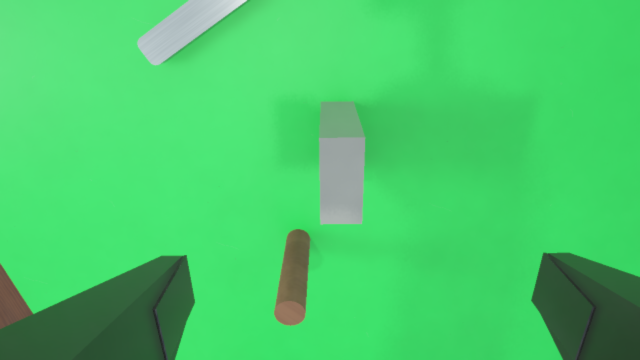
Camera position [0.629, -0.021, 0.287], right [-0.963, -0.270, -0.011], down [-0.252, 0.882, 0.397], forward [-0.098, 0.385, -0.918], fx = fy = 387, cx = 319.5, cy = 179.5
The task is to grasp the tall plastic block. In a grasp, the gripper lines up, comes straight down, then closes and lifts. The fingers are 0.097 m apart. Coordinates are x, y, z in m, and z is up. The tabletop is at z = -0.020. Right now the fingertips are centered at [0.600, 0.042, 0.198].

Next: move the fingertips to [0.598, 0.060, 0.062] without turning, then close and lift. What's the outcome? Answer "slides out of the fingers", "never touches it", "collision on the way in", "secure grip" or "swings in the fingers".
secure grip

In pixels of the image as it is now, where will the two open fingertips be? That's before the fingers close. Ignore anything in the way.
[259, 164] and [415, 163]

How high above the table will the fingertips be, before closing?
0.082 m
